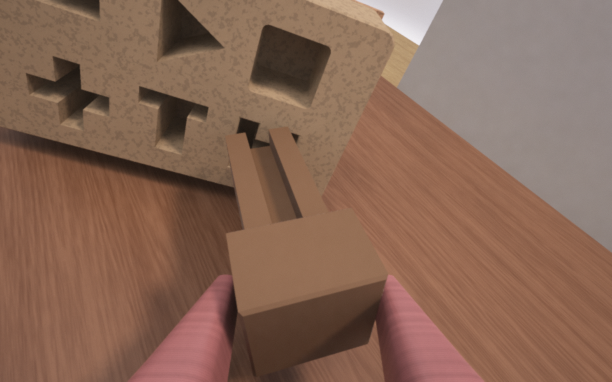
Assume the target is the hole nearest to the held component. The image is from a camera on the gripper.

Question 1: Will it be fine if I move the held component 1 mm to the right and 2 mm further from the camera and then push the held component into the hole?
Not yet. Tilt the held component's tail end 16° to the left, pivoting on its tip. Twist it 19° clockwise, as seen from its tail end. Then make that move, and push it straight in.
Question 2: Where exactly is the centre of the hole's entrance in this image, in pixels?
(262, 151)
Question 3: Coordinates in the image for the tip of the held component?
(259, 155)
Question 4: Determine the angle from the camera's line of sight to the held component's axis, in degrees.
36°
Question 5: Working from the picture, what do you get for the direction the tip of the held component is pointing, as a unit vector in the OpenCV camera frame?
[-0.28, -0.64, 0.71]
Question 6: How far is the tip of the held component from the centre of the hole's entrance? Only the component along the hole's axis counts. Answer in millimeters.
6 mm
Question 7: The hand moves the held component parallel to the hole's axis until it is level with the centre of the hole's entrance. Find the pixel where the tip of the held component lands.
(260, 148)
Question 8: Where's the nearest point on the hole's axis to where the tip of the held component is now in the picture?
(261, 158)
